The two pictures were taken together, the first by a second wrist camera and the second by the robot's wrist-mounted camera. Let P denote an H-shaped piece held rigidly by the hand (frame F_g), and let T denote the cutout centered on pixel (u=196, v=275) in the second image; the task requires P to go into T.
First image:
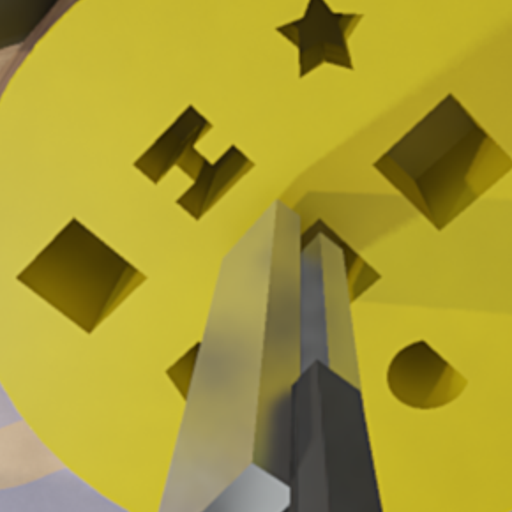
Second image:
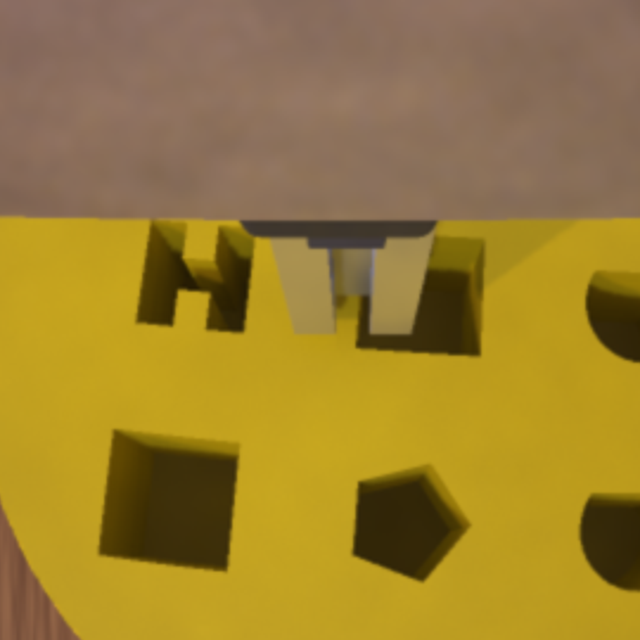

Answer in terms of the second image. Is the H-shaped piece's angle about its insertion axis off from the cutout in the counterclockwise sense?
Yes.
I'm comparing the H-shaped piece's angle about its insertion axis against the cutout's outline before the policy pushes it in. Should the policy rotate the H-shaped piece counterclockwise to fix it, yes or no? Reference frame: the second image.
No.
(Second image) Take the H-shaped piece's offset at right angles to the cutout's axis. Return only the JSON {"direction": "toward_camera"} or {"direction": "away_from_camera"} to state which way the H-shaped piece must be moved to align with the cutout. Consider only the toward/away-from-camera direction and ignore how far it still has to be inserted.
{"direction": "away_from_camera"}
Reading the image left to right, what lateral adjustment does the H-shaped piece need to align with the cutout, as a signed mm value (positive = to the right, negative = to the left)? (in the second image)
-34.2 mm
